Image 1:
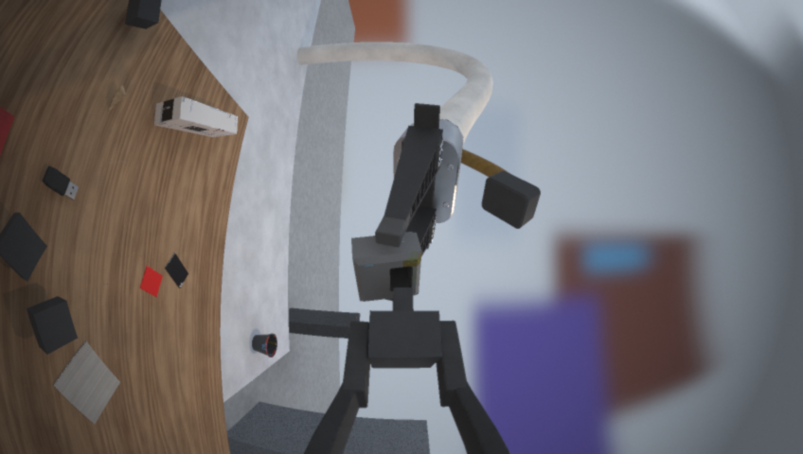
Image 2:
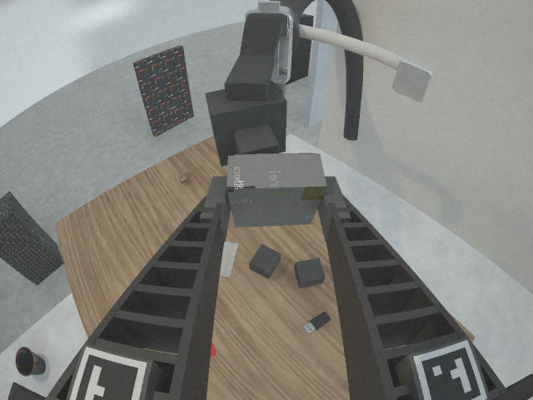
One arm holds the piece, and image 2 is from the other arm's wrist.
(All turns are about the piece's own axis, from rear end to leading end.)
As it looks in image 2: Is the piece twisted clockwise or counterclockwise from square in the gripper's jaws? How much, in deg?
Counterclockwise, 1°
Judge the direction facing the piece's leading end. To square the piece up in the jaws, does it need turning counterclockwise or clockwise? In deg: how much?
Clockwise, 1°
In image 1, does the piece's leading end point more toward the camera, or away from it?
Away
